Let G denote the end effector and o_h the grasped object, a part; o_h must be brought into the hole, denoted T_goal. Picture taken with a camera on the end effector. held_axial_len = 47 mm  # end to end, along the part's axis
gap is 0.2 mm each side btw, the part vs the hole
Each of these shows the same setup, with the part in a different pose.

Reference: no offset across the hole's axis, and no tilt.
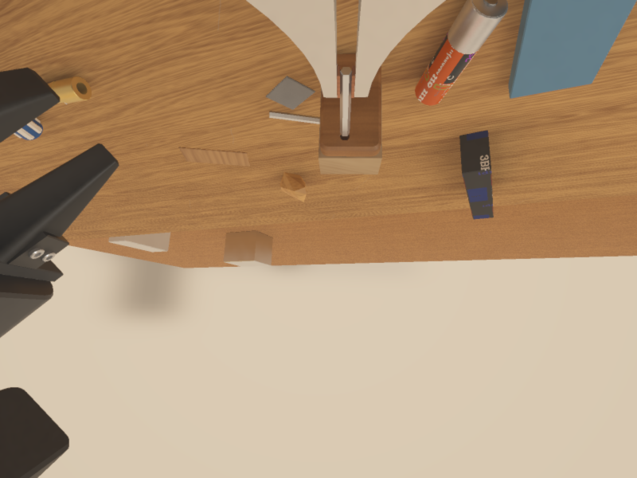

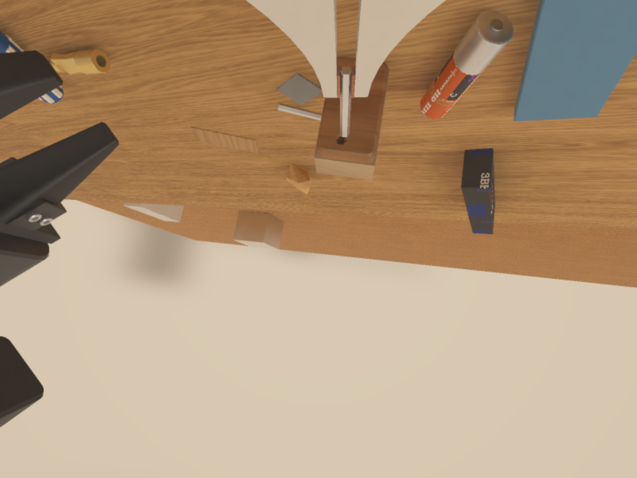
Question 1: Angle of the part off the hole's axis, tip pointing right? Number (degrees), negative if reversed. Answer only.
0

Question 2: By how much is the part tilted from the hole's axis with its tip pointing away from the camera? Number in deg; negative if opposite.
-2

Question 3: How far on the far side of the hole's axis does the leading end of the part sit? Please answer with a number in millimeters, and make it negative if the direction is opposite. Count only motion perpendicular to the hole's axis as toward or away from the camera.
-0.7

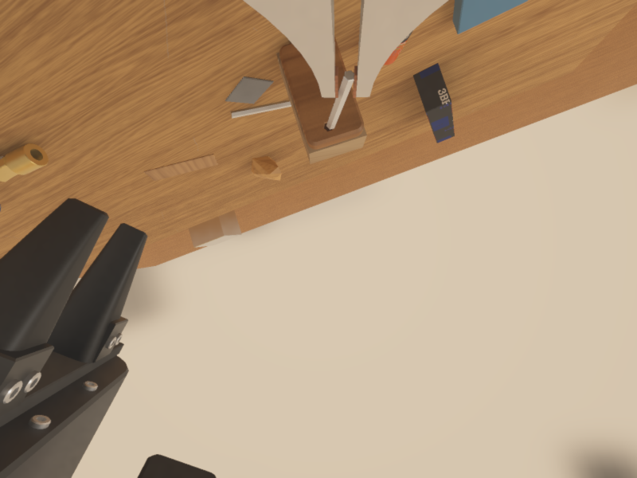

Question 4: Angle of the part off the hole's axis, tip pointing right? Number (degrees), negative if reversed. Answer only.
-8

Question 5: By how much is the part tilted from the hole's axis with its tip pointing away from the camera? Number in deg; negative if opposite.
-3

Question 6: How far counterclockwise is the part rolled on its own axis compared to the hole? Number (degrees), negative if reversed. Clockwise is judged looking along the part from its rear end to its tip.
-2

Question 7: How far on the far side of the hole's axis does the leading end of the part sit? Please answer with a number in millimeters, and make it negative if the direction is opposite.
-2.6

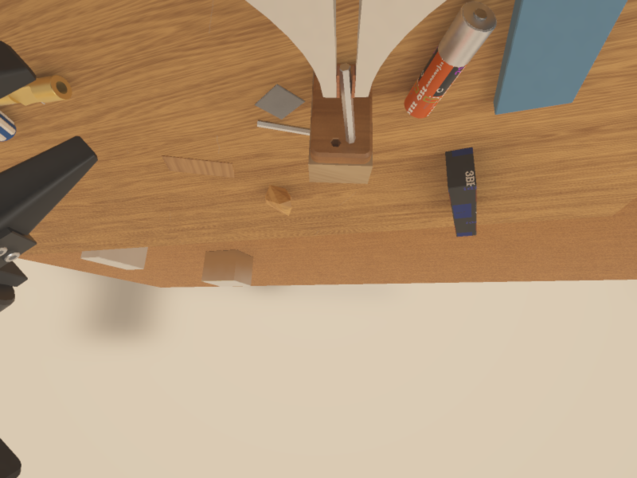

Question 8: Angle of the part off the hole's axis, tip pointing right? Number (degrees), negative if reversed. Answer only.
+8

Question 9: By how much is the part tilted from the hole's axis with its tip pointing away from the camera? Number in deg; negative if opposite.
-4

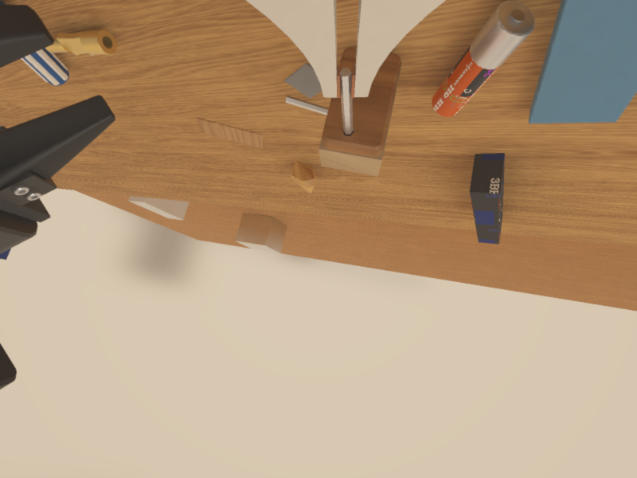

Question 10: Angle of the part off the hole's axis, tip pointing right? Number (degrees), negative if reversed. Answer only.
+3

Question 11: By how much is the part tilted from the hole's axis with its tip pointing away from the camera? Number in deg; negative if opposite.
+2

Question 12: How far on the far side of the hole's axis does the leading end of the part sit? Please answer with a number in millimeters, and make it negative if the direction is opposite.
+0.1

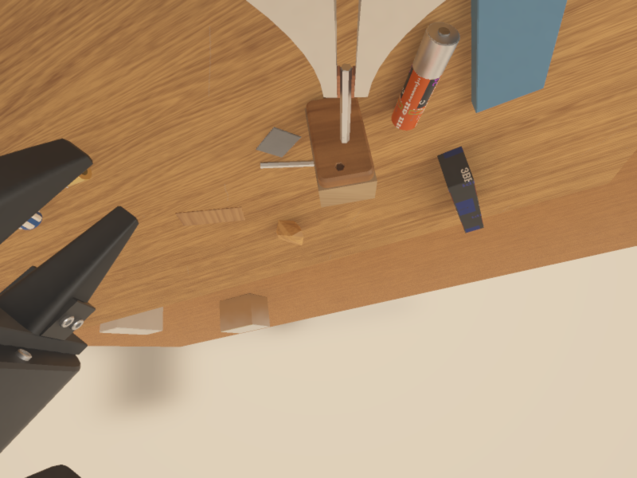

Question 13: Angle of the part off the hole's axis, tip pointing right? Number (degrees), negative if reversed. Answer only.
-2

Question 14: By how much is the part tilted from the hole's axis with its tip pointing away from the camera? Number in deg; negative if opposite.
0

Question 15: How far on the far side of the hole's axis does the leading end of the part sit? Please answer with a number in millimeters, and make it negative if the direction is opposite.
+3.1
